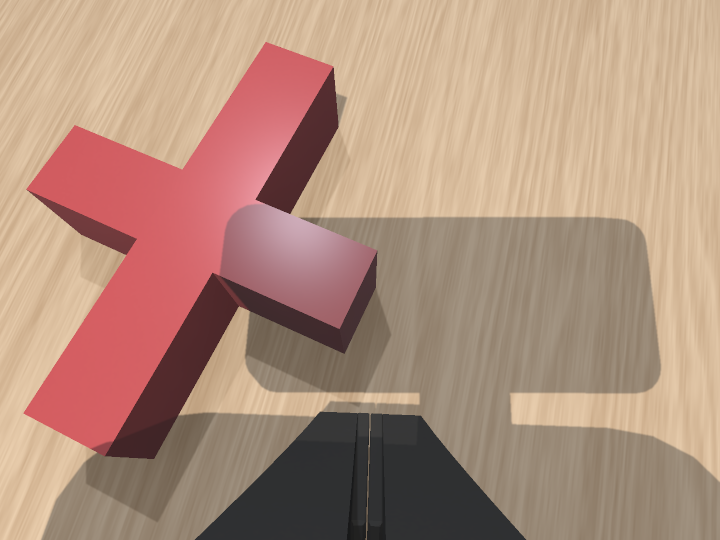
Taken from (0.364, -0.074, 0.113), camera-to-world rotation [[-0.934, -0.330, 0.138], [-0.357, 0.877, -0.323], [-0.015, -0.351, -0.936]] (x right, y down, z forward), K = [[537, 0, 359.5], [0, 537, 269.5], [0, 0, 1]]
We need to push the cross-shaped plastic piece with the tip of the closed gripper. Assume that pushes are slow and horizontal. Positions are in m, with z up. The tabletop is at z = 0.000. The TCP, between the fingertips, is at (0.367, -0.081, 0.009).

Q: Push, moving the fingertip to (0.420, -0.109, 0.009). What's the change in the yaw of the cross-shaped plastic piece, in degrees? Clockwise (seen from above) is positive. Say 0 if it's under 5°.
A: 0

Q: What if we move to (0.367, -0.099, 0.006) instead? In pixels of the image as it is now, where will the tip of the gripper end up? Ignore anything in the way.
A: (401, 342)

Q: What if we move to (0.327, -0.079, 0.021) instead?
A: (604, 531)

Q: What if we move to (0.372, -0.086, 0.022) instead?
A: (350, 380)

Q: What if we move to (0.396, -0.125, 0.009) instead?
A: (315, 186)
